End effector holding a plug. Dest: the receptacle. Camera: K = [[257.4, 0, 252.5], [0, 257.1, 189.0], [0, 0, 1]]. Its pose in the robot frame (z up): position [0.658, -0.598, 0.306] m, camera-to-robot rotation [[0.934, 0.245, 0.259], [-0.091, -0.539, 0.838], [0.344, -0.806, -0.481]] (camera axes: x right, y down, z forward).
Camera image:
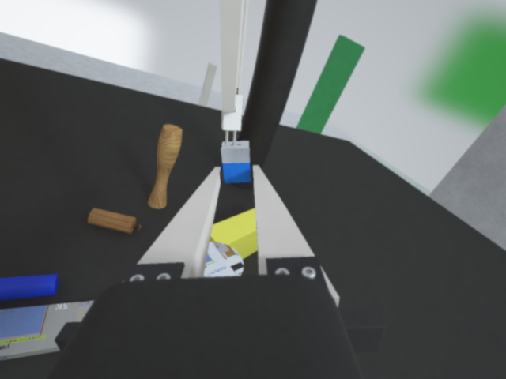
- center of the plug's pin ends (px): [230, 144]
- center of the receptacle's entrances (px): [235, 144]
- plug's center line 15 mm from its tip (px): [231, 121]
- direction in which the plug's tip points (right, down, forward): [-0.08, 0.93, 0.36]
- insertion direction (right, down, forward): [0.04, 0.86, 0.51]
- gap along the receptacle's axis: 2.7 mm
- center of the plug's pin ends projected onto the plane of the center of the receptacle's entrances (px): [230, 148]

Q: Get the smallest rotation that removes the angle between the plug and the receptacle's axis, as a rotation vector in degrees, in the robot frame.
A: [8, -7, 4]

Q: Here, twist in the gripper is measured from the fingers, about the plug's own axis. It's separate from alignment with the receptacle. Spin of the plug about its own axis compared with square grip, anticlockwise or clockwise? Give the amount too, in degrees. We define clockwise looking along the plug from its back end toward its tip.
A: Unclear from this view: probably between 18° clockwise and 25° anticlockwise. I'd look again from closer, or from another side.

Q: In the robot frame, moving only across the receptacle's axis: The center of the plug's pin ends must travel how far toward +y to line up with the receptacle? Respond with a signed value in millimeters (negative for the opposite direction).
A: 7.1

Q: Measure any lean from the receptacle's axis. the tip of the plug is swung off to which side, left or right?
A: left

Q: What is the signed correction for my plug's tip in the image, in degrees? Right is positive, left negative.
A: 7°

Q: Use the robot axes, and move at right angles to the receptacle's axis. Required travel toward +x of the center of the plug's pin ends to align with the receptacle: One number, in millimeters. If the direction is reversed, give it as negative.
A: 3.2

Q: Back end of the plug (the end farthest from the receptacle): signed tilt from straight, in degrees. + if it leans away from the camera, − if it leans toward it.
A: 9°

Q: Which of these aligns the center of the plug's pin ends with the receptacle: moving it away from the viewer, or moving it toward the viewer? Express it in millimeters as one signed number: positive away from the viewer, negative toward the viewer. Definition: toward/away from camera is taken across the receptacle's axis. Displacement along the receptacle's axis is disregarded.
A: 7.1

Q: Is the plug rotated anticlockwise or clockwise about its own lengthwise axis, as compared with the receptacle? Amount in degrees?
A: Can't tell exactly from this view: probably between 6° anticlockwise and 49° anticlockwise. I'd look again from closer, or from another side.

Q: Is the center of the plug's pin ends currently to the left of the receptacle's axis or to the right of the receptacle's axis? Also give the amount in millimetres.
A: left, 3.4 mm

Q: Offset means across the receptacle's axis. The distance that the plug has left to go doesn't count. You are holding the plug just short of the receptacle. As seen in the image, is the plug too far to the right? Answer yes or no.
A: No
